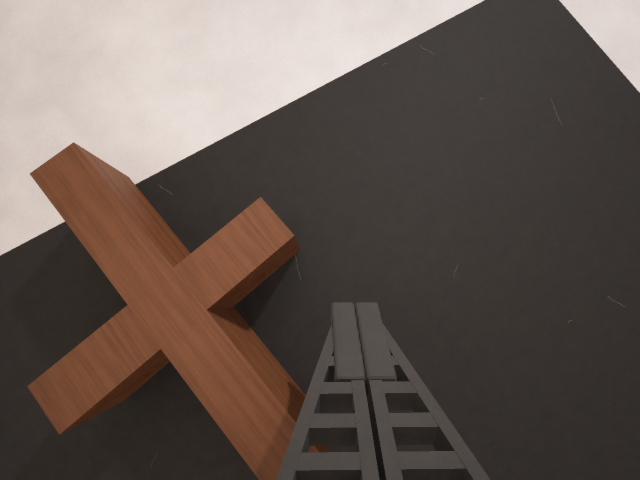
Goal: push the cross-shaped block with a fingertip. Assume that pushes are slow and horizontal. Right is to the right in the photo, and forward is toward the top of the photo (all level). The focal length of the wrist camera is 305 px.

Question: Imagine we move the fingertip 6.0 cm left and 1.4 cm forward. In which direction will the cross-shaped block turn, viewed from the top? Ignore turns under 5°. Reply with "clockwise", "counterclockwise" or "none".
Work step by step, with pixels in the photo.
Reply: The push goes from (353, 311) to (195, 273).
In the photo, it goes mostly left.
The center of mass is at (187, 305). Projected to the push's height, it's at (176, 306).
The push's line passes above the center of mass.
Pushing left, above the center of mass, turns it counterclockwise.
Answer: counterclockwise

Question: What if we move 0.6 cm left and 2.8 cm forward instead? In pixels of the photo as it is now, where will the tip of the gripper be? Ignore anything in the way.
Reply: (337, 239)

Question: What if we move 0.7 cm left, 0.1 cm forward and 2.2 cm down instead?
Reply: (331, 307)

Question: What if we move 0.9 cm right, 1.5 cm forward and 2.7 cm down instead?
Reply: (366, 276)

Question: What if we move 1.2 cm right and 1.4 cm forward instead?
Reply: (385, 275)

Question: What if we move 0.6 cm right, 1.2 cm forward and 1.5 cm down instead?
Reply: (362, 281)
